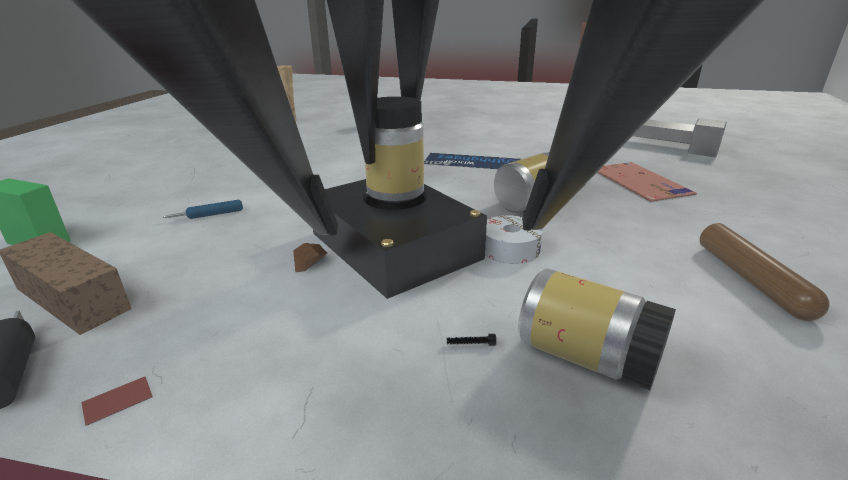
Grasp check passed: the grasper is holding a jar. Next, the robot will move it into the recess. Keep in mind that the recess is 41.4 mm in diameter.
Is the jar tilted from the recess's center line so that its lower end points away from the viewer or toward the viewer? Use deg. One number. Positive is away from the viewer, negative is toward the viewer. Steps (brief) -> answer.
If it were straight, the jar would be seen about 68° from end-on
It's seen about 68° from end-on
Its upper end leans 68 - 68 = 0°
So: 0
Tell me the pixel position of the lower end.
[395, 192]
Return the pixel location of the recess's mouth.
[395, 196]
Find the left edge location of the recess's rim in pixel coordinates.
[365, 197]
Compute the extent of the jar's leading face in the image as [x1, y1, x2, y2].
[370, 182, 421, 202]
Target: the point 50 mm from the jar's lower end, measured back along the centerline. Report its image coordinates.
[392, 120]
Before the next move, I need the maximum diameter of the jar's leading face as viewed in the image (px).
51 px
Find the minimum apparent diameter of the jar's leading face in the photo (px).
20 px
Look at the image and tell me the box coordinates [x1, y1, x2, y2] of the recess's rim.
[365, 185, 424, 208]
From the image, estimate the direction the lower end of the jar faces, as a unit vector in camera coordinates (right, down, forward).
[0.01, 0.88, 0.47]
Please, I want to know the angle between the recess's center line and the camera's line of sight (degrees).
67°
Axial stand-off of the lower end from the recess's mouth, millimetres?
3.4 mm
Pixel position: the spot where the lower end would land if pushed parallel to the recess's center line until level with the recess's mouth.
[395, 196]
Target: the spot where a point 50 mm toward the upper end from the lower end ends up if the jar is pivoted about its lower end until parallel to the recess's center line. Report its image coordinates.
[392, 120]
